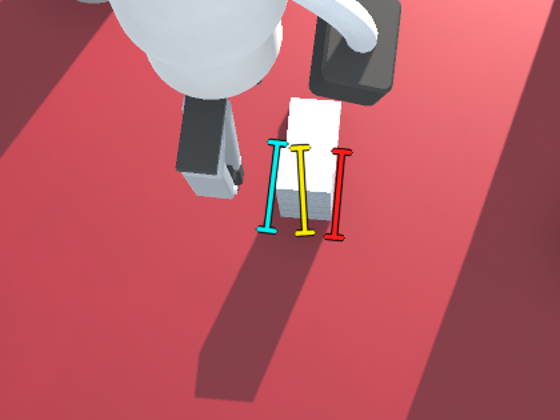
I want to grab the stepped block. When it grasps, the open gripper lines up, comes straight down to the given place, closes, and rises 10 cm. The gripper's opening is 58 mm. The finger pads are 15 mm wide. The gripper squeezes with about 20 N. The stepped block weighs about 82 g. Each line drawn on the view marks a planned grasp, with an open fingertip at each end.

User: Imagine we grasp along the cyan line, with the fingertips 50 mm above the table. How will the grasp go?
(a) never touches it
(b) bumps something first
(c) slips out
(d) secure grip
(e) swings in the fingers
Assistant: d
